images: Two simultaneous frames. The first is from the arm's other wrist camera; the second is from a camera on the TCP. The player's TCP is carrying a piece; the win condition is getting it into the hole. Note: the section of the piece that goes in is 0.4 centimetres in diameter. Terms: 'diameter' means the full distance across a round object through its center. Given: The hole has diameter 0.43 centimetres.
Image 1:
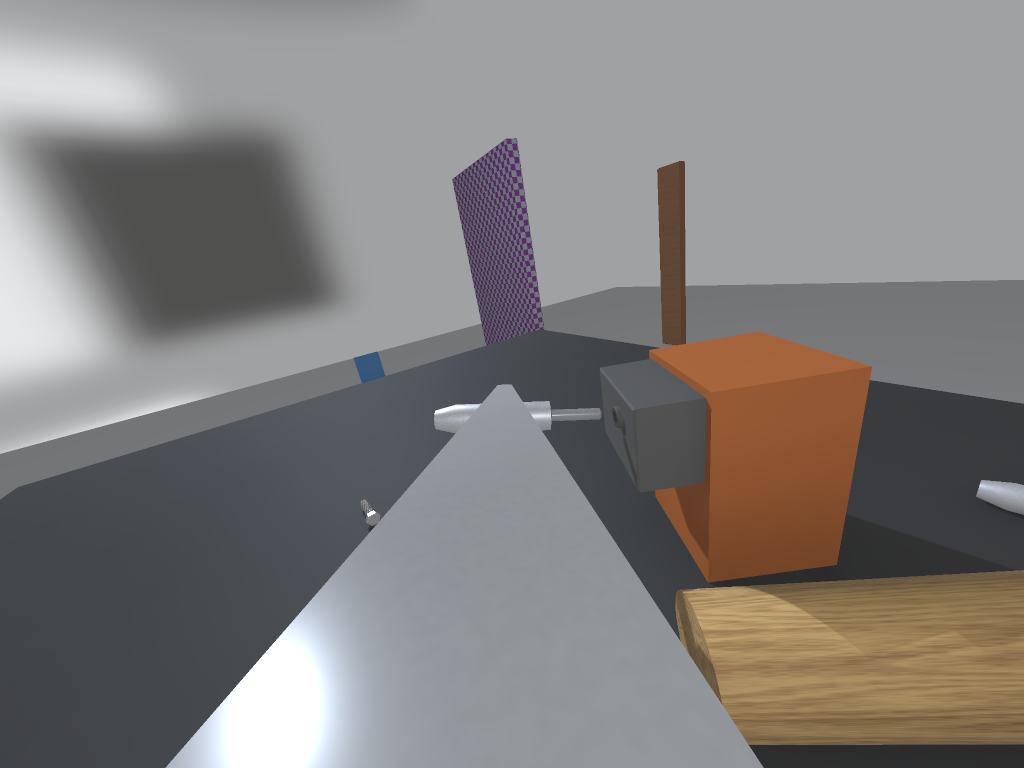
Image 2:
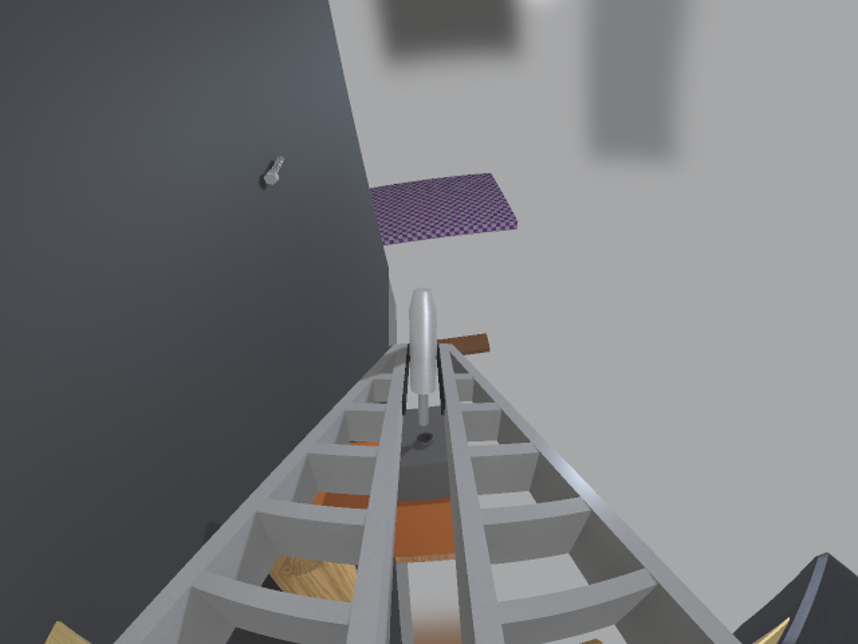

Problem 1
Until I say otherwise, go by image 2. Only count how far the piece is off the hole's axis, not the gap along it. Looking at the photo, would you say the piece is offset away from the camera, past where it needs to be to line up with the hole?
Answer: Yes

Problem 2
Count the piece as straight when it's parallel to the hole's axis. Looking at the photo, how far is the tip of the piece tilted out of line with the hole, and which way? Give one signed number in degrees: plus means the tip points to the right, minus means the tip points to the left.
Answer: -8°
